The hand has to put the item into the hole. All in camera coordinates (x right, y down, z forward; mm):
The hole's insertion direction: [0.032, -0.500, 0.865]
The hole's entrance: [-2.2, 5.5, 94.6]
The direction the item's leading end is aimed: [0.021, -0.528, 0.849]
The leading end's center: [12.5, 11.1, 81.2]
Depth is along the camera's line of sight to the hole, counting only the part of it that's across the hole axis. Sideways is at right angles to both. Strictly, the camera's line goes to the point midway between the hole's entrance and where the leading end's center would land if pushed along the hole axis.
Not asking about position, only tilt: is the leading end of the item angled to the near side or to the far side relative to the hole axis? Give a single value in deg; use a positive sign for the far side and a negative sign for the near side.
-2

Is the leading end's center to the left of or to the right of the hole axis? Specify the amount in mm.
right, 15.3 mm

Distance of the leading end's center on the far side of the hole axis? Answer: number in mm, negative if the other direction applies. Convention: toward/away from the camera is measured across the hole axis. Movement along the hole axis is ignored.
-1.1

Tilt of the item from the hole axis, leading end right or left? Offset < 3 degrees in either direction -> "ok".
ok
